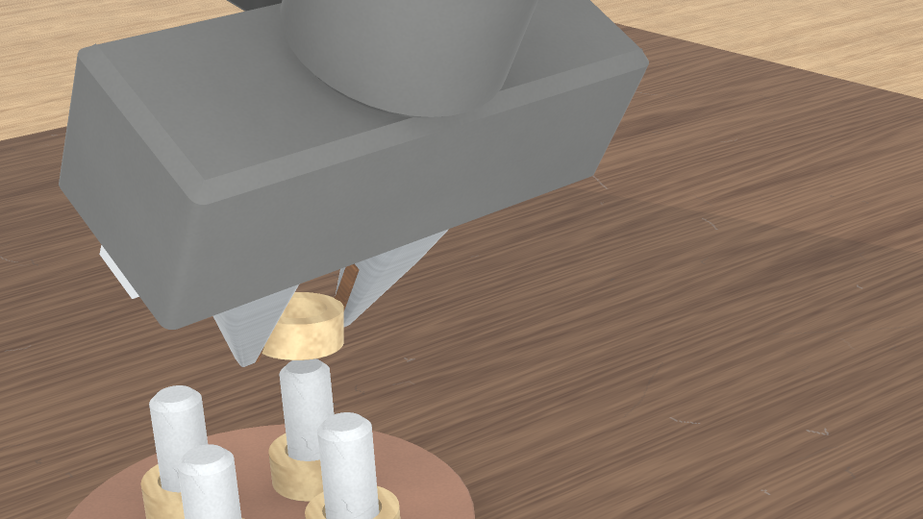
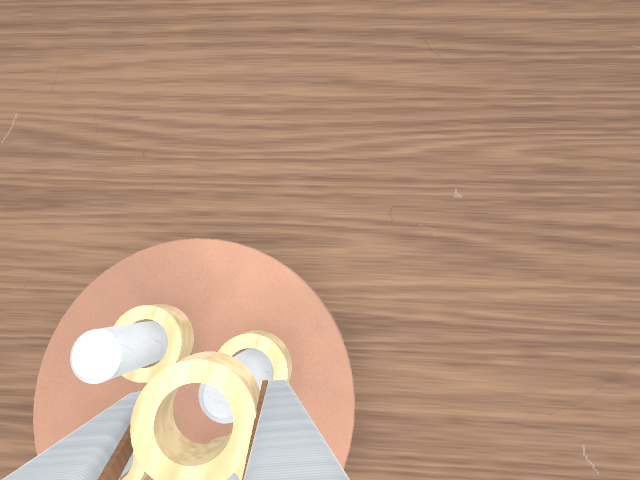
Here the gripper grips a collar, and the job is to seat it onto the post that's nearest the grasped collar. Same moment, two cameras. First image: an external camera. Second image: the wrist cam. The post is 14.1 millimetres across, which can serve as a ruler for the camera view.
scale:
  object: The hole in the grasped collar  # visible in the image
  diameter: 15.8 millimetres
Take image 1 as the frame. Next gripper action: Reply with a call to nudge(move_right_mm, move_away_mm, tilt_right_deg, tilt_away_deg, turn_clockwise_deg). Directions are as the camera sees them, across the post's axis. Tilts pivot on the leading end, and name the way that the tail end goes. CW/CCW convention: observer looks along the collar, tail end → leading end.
nudge(0.8, 0.8, -5, -3, 0)
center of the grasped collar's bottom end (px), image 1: [298, 343]
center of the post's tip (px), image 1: [303, 365]
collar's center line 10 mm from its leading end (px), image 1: [298, 309]
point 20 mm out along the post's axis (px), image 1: [297, 300]
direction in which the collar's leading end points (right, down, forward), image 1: [-0.03, 0.95, 0.33]
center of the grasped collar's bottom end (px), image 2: [207, 407]
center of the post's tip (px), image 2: [222, 396]
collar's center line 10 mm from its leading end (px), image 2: [194, 422]
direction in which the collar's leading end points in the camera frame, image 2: [-0.04, 0.14, 0.99]
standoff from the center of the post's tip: 0.7 cm
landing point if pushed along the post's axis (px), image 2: [218, 397]
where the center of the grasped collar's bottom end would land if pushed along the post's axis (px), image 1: [301, 367]

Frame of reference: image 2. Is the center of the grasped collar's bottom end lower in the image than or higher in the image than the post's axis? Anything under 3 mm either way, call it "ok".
ok
